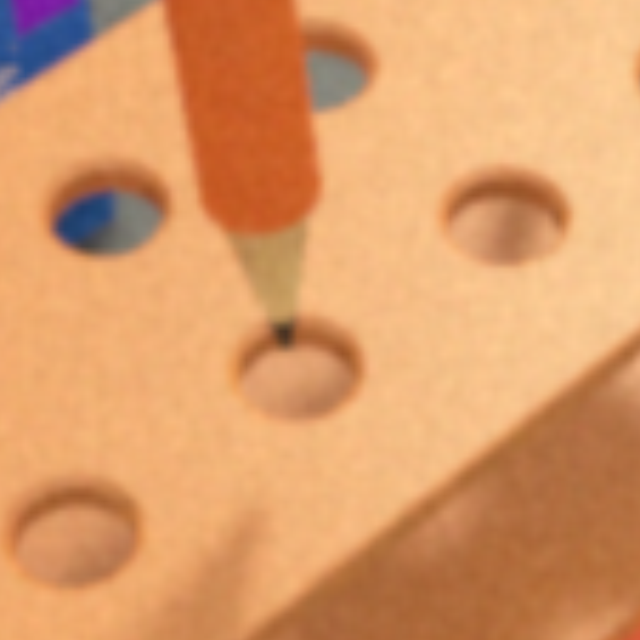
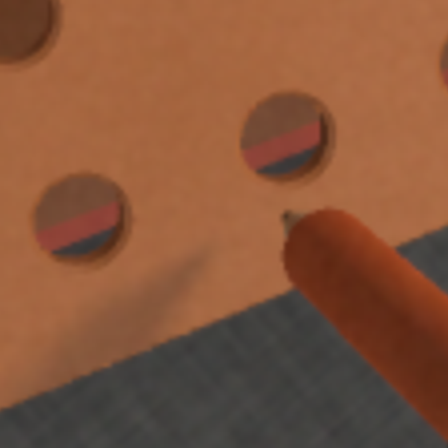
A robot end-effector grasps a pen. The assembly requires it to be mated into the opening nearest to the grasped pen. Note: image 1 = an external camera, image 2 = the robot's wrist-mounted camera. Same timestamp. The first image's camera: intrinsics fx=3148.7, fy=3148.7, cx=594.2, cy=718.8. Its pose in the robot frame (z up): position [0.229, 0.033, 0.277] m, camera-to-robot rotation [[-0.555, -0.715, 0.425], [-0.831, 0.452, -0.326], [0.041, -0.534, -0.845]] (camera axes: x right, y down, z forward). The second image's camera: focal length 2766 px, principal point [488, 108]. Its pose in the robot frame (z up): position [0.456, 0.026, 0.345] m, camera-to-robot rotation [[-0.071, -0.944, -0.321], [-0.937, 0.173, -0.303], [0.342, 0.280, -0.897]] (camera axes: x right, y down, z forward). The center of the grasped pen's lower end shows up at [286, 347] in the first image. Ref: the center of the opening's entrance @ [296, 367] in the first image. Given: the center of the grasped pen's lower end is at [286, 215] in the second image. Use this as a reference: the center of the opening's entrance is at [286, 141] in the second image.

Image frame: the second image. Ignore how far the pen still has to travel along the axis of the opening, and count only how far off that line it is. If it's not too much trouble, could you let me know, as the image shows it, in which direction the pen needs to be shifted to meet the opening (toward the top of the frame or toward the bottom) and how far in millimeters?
Toward the top of the frame, 5 mm
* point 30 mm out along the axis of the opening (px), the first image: [279, 93]
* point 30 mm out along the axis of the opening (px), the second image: [376, 236]

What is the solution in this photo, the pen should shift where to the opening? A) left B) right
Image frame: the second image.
B

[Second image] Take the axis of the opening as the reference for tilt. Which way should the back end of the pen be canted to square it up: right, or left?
It should be canted right.
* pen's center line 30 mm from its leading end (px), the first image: [234, 33]
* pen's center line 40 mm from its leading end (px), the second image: [399, 321]
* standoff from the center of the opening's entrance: 9 mm

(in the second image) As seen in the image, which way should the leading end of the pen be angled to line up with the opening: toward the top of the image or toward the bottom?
top
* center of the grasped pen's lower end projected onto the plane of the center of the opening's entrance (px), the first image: [291, 423]
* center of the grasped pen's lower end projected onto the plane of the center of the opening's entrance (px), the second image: [261, 187]

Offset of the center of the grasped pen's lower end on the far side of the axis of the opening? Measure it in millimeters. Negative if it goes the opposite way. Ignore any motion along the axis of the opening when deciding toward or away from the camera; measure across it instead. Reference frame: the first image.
-5

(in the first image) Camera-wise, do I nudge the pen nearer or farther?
farther
